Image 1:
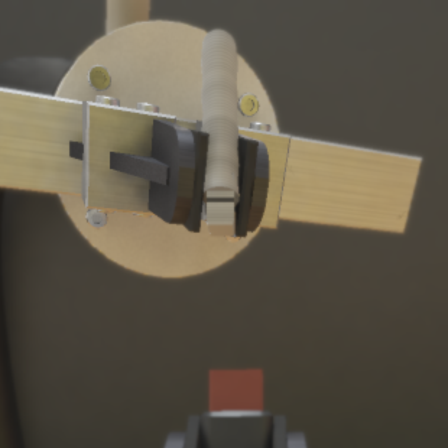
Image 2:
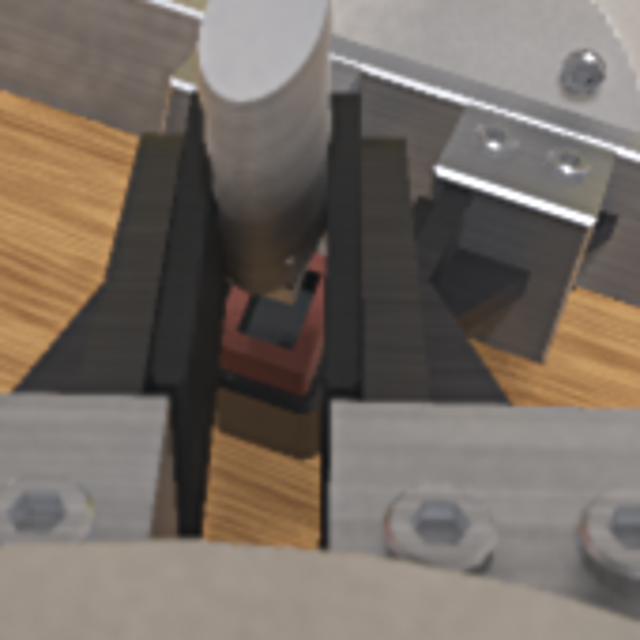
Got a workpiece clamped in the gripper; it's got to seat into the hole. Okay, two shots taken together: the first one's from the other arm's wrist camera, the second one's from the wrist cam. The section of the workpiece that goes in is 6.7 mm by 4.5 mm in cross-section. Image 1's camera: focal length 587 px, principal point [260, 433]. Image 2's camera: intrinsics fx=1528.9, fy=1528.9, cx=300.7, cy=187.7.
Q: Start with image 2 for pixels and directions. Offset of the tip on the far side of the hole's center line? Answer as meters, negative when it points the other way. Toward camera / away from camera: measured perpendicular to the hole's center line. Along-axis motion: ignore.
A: -0.005
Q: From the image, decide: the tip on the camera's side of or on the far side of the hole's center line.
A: camera's side
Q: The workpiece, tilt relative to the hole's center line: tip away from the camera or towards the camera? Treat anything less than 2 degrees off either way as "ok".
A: ok
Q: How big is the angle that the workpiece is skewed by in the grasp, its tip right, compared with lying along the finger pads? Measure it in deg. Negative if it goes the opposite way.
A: 0
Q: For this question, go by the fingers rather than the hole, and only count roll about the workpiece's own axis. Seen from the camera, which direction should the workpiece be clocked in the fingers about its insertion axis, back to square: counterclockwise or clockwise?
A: counterclockwise
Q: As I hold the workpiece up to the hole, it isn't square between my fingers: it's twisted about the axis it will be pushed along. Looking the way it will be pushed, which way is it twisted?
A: Clockwise
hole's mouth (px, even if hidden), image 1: [236, 372]
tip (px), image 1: [221, 230]
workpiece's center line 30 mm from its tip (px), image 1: [219, 53]
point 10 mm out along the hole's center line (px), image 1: [235, 311]
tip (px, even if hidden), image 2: [278, 253]
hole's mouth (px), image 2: [279, 302]
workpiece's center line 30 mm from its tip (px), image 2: [264, 26]
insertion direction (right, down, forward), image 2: [0.01, 0.41, 0.91]
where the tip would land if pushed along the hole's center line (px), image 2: [285, 364]
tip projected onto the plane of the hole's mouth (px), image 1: [223, 375]
